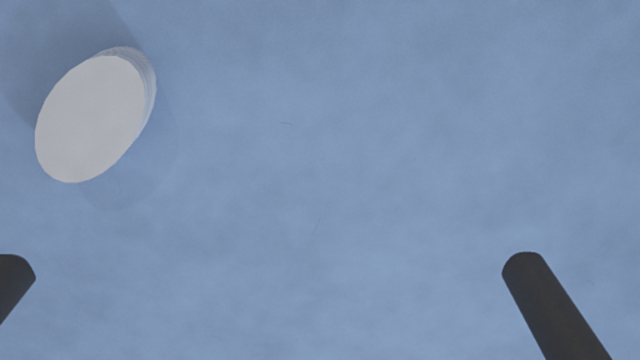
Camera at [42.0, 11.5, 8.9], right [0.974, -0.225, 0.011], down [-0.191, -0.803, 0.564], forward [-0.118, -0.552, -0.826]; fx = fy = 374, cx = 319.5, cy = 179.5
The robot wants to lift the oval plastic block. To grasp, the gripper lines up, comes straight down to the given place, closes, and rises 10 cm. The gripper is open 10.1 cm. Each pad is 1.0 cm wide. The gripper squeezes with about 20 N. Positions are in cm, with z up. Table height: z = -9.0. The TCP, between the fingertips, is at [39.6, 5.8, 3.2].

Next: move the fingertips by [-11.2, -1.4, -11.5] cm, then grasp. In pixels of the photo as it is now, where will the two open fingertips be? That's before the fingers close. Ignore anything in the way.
[0, 153] and [192, 152]

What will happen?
It slips out as the fingers close.

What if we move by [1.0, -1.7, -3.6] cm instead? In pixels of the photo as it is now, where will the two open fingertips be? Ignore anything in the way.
[167, 210] and [483, 209]

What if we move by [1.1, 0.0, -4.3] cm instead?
[154, 154] and [480, 153]

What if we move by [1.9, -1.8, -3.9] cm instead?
[198, 202] and [508, 201]

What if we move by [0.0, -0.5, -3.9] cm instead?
[124, 180] and [448, 179]

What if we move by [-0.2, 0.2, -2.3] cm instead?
[76, 195] and [457, 194]

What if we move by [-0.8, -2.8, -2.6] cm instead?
[121, 267] and [438, 266]
